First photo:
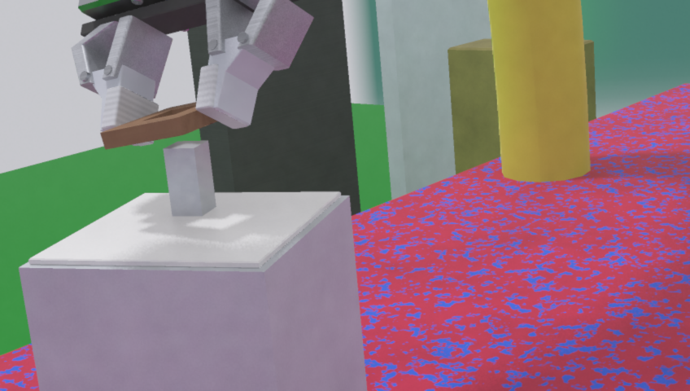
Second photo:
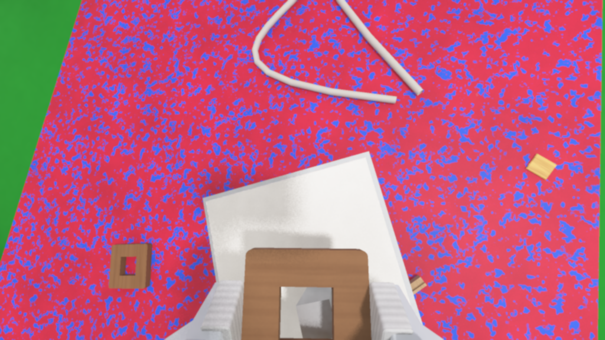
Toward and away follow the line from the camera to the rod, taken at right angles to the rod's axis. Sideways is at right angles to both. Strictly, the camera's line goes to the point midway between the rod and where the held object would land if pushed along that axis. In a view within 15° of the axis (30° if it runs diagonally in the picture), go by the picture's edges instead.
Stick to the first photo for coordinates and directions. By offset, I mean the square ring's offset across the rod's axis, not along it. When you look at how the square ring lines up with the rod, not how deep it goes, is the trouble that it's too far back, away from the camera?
No
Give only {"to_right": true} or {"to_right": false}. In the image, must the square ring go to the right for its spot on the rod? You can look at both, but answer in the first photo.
{"to_right": true}
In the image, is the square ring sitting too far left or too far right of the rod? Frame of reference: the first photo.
Left
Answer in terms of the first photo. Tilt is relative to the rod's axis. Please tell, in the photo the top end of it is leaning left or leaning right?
left
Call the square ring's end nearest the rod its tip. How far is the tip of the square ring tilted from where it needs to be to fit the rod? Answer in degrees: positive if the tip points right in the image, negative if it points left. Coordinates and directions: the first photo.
+9°
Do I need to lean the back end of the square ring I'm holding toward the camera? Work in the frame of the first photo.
Yes.
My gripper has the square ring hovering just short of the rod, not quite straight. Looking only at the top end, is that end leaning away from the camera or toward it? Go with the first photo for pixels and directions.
Away from the camera.
